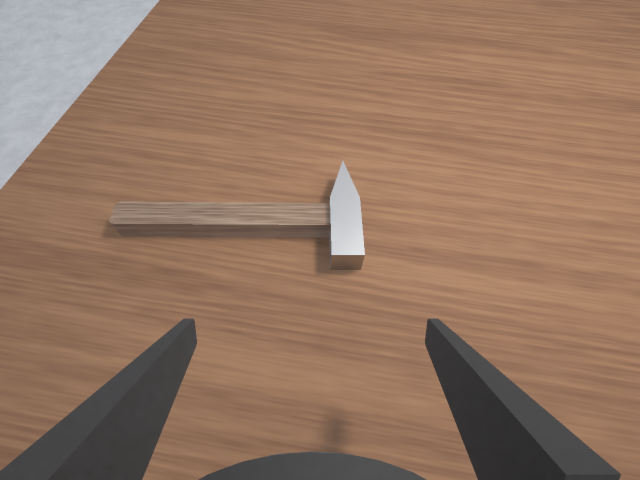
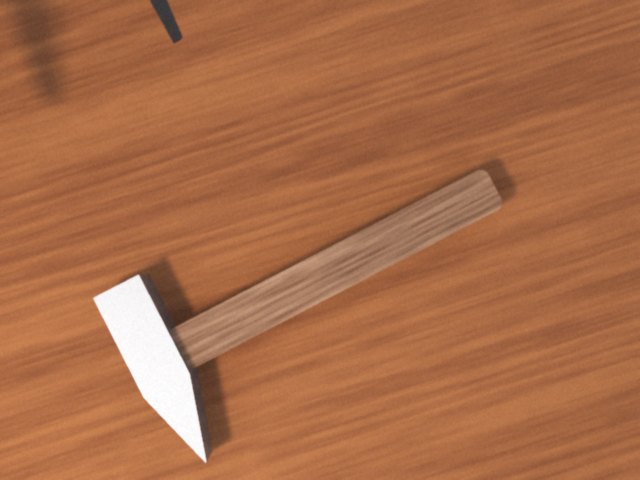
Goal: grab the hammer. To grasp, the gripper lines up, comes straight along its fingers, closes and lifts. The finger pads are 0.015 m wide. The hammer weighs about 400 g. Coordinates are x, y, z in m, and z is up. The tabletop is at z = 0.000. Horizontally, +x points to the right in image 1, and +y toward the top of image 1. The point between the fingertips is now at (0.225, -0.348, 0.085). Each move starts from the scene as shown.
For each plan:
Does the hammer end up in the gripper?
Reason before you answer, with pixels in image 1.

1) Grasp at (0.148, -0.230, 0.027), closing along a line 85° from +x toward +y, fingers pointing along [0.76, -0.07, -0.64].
Open fingertips: (197, 266) and (231, 155)
Their height above the table: 0.027 m
Way in: clear.
Between the pads: nothing. They close 0.004 m to the side of it.
Answer: No.

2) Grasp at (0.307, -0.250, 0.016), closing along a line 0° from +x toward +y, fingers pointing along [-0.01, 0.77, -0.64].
Open fingertips: (347, 236) and (484, 236)
Their height above the table: 0.016 m
Way in: a finger hits the hammer at (349, 254).
Answer: No.

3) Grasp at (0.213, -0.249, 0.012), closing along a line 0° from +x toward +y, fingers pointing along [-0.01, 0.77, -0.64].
Open fingertips: (229, 236) and (366, 237)
Their height above the table: 0.012 m
Way in: clear.
The fingers overlap it by 0.026 m from their tips.
Width at the pads: 0.029 m
Once gripped, the pads press on it head-on.
Weight: about 400 g
Center of mass: (331, 221)
The pads can hold that.
Answer: Yes.

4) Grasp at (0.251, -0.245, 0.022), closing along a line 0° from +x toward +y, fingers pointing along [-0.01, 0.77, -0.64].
Open fingertips: (276, 225) and (415, 226)
Their height above the table: 0.022 m
Way in: clear.
The fingers overlap it by 0.012 m from their tips.
Width at the pads: 0.024 m
Once gripped, the pads press on it head-on.
Weight: about 400 g
Center of mass: (331, 221)
The pads can hold that.
Answer: Yes.

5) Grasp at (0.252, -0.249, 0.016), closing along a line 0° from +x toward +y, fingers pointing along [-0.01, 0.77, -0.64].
Open fingertips: (277, 235) and (415, 235)
Their height above the table: 0.016 m
Way in: clear.
The fingers overlap it by 0.023 m from their tips.
Width at the pads: 0.024 m
Once gripped, the pads press on it head-on.
Weight: about 400 g
Center of mass: (331, 221)
The pads can hold that.
Answer: Yes.

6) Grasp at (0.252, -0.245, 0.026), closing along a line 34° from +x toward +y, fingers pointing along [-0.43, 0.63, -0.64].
Open fingertips: (287, 257) and (400, 193)
Their height above the table: 0.026 m
Way in: clear.
The fingers overlap it by 0.007 m from their tips.
They meet a corner or a slope.
That's too steep for friction to hold.
Answer: No.

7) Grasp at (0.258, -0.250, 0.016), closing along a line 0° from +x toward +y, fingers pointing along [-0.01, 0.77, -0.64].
Open fingertips: (285, 235) and (424, 236)
Their height above the table: 0.016 m
Way in: clear.
The fingers overlap it by 0.022 m from their tips.
Width at the pads: 0.026 m
Once gripped, the pads press on it head-on.
Weight: about 400 g
Center of mass: (331, 221)
The pads can hold that.
Answer: Yes.

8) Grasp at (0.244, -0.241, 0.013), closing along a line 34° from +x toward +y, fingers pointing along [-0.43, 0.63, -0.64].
Open fingertips: (278, 261) and (388, 199)
Their height above the table: 0.013 m
Way in: clear.
The fingers overlap it by 0.027 m from their tips.
Width at the pads: 0.044 m
Once gripped, the pads press on it head-on.
Weight: about 400 g
Center of mass: (331, 221)
The pads can hold that.
Answer: Yes.
